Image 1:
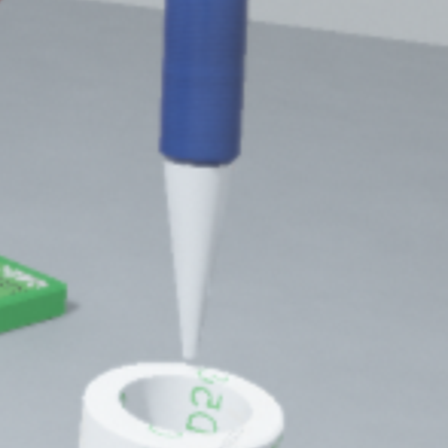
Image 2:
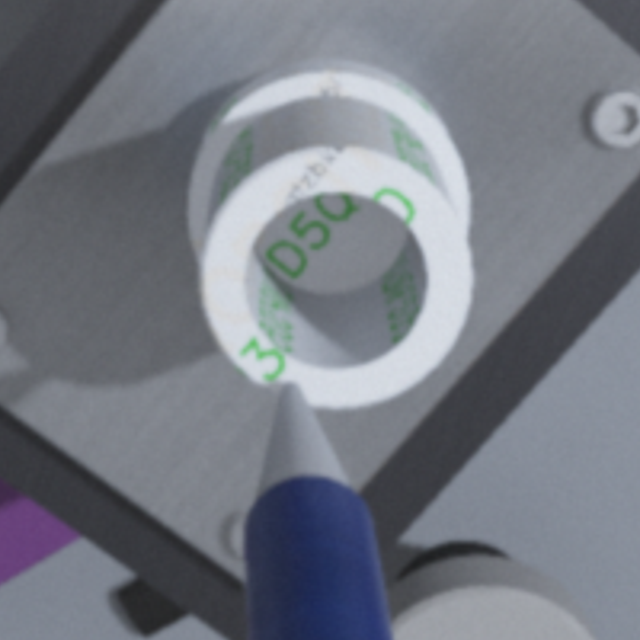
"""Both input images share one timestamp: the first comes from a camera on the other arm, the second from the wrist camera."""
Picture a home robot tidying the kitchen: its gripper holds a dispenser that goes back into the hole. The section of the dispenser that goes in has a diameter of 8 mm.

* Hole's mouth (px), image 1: (185, 403)
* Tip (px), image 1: (190, 356)
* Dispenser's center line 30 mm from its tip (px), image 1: (202, 97)
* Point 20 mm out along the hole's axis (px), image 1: (208, 230)
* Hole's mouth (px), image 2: (336, 281)
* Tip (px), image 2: (290, 389)
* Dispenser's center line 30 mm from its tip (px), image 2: (313, 577)
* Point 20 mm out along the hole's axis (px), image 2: (344, 357)
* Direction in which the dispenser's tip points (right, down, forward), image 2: [-0.11, -0.42, 0.90]
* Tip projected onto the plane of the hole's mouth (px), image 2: (290, 383)
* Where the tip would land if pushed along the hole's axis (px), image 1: (188, 369)
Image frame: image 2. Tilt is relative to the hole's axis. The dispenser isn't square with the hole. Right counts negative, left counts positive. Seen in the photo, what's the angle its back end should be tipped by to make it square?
2°
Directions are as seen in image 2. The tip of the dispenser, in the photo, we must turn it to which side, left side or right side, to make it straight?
right
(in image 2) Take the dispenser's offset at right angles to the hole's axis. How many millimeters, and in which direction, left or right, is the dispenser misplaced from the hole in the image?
4 mm, left
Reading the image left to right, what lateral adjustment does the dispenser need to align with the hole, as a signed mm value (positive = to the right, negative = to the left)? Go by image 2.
+4 mm
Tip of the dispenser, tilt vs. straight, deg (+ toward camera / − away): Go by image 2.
6°
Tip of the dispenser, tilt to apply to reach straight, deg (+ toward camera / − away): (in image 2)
-6°
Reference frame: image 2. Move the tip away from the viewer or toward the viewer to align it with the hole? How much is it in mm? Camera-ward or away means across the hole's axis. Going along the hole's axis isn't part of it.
Toward, 8 mm
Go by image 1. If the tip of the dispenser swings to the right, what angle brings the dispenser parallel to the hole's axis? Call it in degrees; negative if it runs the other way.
-5
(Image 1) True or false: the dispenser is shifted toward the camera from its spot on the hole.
False
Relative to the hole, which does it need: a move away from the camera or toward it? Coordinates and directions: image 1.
toward
